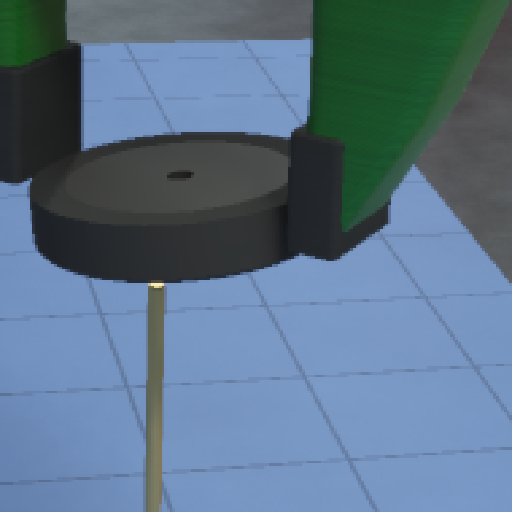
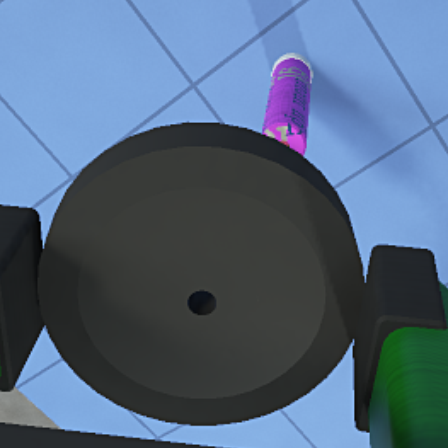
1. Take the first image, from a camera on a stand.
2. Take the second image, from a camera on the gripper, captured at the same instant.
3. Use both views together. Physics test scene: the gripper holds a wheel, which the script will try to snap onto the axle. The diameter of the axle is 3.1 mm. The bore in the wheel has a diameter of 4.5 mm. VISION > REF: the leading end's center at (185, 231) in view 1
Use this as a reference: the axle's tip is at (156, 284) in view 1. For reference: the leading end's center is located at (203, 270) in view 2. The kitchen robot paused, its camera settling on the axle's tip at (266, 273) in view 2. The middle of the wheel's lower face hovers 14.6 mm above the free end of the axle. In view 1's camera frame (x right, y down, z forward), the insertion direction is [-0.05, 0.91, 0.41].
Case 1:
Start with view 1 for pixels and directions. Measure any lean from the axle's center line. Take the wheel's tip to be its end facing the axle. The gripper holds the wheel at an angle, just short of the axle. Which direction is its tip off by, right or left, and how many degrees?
Right, 6 degrees
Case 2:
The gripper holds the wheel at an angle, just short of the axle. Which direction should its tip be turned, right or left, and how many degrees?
Left, 6 degrees
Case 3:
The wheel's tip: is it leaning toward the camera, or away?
toward
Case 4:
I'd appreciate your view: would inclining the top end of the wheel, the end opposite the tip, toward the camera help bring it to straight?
Yes
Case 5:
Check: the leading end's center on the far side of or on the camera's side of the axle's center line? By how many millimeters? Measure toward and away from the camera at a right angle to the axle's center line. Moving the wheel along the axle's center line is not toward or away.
camera's side, 12 mm
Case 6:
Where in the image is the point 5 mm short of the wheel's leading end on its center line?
(182, 202)
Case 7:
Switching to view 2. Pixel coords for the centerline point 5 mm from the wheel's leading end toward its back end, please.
(202, 287)
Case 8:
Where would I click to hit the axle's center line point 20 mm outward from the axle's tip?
(258, 337)
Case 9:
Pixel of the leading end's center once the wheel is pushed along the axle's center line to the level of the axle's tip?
(213, 227)
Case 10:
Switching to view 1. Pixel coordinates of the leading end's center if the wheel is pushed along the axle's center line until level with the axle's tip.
(182, 312)
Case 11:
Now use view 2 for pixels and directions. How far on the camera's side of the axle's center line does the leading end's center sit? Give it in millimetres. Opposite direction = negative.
7
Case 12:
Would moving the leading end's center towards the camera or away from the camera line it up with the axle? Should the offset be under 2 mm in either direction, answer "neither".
away
